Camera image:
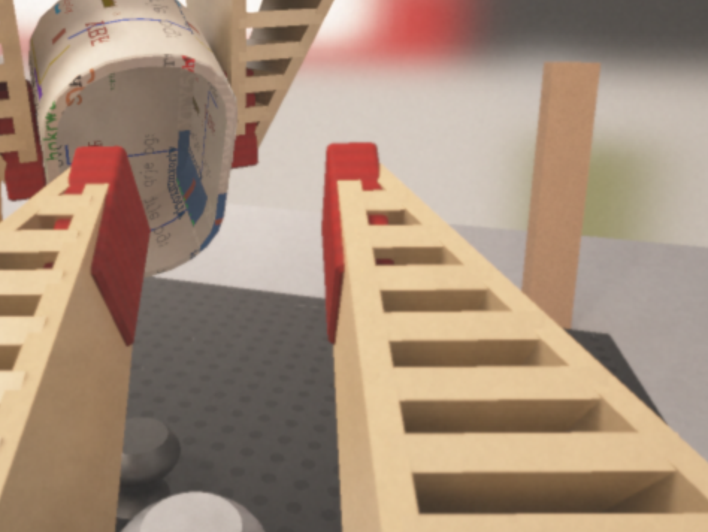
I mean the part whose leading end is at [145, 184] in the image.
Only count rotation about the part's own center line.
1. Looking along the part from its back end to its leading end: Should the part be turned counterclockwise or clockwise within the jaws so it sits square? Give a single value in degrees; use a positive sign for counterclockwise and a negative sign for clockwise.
0

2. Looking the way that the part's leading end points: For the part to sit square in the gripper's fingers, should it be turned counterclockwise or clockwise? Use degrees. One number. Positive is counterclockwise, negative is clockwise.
0
